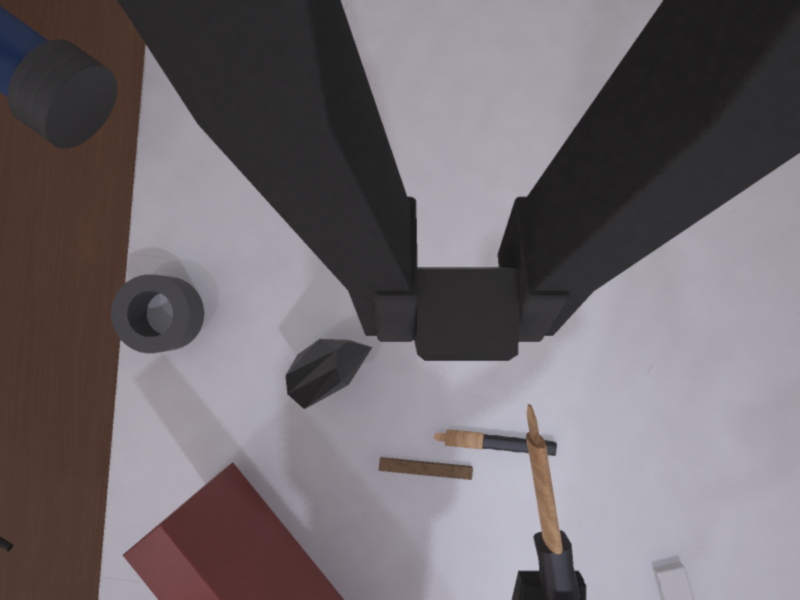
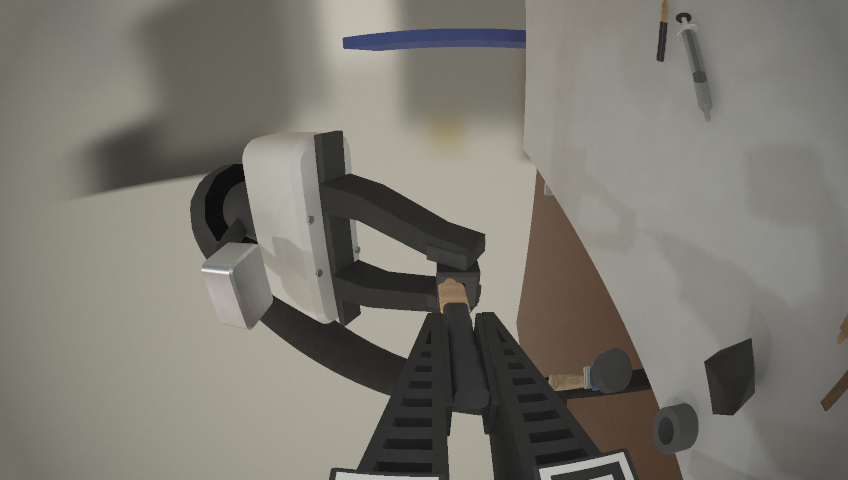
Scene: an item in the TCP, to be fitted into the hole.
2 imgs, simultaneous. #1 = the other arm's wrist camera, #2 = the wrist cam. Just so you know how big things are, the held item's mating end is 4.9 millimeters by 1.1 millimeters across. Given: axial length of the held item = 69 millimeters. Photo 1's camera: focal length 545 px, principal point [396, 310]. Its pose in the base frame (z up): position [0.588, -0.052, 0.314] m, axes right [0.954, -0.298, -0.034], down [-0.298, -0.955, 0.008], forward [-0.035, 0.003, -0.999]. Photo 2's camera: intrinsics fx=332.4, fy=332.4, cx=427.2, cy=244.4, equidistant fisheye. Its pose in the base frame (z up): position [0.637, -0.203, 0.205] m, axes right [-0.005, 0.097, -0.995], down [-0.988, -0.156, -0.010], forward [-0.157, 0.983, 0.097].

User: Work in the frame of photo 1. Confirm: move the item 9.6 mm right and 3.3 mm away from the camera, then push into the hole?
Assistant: Not yet. That move goes the wrong way. Swing the item's back end 10.1° left and 2.6° toward the camera, pivoting on its tip. Shift the item 9.6 mm left and 3.3 mm away from the camera. Then guide it straight in.
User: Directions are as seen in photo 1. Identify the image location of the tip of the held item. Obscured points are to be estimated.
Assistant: [530, 405]
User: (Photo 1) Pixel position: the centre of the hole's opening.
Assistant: [480, 352]
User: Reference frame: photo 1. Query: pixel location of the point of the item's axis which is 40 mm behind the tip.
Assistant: [561, 597]
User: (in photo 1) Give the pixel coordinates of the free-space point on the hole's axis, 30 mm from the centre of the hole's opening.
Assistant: [478, 497]
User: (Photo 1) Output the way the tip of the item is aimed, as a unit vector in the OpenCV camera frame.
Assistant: [-0.18, -0.98, -0.11]
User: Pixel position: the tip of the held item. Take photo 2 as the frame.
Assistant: [449, 278]
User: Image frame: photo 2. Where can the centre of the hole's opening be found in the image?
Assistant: [459, 284]
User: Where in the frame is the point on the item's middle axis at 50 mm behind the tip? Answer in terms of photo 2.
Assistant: [462, 350]
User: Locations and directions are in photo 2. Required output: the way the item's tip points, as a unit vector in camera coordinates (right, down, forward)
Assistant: [-0.01, -0.28, 0.96]
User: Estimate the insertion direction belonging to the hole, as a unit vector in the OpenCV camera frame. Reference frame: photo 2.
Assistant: [0.00, -0.45, 0.90]
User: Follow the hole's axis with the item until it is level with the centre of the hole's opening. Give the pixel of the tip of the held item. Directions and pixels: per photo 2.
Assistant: [448, 267]
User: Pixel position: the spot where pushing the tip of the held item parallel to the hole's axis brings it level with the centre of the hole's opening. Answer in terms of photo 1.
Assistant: [531, 357]
